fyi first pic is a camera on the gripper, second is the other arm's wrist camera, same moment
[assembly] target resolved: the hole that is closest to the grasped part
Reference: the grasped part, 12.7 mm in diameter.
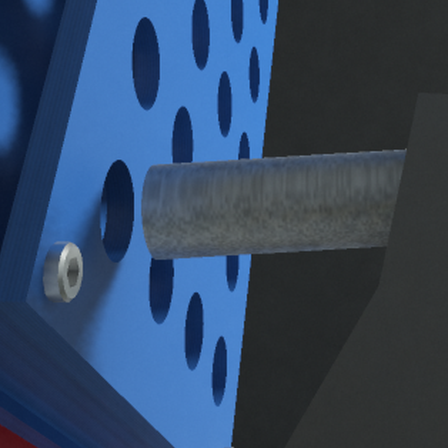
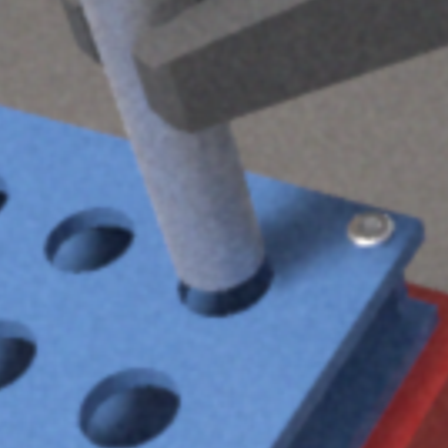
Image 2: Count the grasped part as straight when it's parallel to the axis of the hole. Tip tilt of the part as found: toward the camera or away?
As found, the tip is tilted 4° away from the camera.

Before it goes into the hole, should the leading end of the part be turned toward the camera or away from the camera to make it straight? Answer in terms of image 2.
toward

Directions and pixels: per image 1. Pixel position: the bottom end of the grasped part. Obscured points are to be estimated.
(156, 212)

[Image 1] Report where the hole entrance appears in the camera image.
(118, 211)

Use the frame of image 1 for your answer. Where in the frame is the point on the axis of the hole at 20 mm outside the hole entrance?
(268, 211)

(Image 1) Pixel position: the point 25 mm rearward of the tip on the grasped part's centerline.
(343, 200)

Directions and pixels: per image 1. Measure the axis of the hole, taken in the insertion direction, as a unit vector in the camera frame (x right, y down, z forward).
[-1.00, 0.00, -0.01]

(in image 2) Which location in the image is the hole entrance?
(225, 281)

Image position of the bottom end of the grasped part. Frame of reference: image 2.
(219, 254)

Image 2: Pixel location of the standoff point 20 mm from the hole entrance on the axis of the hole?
(192, 177)

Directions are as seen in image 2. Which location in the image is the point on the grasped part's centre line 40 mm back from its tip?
(150, 32)

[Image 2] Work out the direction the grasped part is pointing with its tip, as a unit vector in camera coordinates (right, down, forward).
[0.10, 0.65, 0.76]

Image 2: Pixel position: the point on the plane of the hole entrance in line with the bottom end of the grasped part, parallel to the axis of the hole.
(227, 280)

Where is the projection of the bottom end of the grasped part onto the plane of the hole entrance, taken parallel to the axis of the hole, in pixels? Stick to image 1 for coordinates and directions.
(117, 212)
